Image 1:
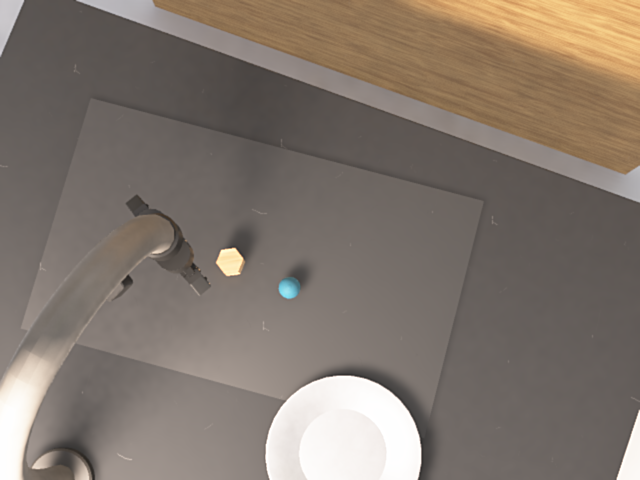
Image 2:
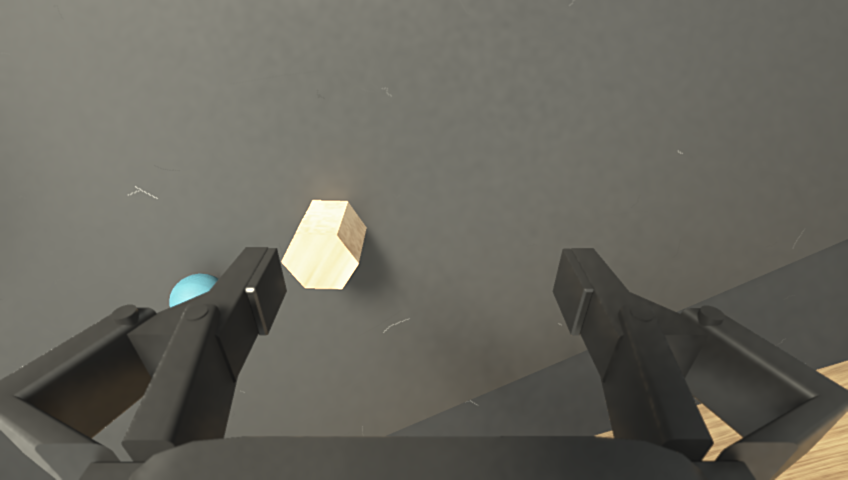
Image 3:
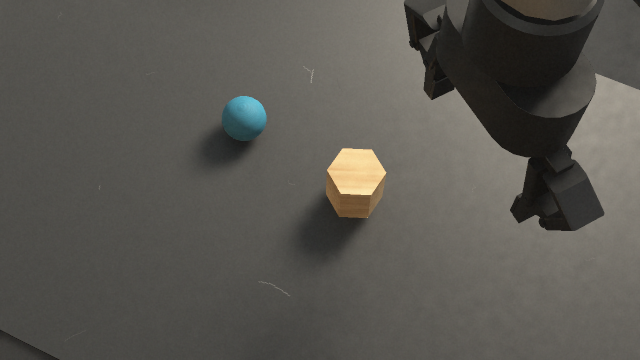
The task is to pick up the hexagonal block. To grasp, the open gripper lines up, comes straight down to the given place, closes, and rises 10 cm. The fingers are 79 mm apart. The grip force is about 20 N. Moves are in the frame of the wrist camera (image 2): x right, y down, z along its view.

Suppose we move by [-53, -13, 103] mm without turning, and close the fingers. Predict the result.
It's held firmly, and lifts cleanly.

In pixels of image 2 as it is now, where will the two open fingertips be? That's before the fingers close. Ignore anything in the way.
[252, 232] and [397, 233]

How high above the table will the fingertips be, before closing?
9 mm
